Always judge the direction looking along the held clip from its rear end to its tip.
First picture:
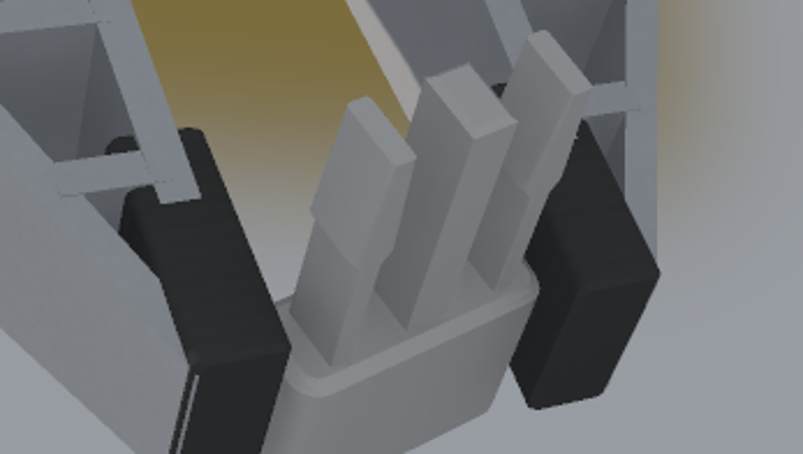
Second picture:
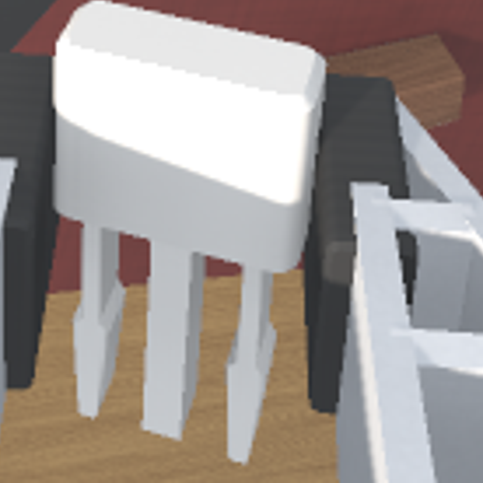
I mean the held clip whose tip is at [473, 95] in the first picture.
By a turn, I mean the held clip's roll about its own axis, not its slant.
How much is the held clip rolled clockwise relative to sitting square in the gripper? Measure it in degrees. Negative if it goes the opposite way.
13.9
